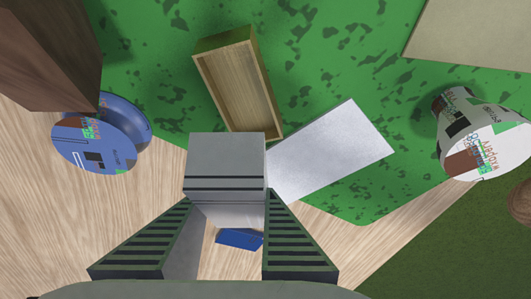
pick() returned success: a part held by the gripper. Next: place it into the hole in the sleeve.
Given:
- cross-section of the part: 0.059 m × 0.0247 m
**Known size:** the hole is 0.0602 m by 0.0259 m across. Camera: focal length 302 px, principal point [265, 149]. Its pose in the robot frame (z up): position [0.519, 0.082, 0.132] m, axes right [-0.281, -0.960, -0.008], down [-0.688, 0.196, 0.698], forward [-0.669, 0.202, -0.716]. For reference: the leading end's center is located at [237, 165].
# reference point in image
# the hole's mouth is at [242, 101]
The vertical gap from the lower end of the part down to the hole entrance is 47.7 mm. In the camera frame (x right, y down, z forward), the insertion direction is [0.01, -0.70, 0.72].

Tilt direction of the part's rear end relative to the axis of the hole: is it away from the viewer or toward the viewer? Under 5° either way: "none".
Away

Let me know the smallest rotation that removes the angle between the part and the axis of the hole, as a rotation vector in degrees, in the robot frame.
[6, 20, 0]

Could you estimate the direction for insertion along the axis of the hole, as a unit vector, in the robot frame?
[0.00, 0.00, -1.00]

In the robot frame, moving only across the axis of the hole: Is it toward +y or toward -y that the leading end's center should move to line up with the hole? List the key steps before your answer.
Move to the right ≈ -0.5 mm, along [-0.41, -0.91, 0.00]
Move away from the viewer ≈ 2.0 mm, along [-0.91, 0.41, 0.00]
y: -0.5 × -0.91 + 2.0 × 0.41 = 1.3 mm
=> +y

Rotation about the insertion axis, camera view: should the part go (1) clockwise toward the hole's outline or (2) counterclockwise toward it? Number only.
2

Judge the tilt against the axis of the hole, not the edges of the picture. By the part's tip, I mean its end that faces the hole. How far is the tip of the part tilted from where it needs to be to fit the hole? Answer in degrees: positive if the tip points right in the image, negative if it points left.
-3°

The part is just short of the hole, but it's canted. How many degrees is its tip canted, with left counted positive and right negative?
+3°

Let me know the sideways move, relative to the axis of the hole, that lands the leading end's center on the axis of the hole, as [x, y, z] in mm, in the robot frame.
[-1.6, 1.3, 0.0]
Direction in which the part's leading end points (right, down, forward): [0.01, -0.91, 0.42]
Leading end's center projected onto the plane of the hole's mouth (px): [243, 99]
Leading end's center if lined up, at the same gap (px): [235, 168]
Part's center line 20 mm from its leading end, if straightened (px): [233, 204]
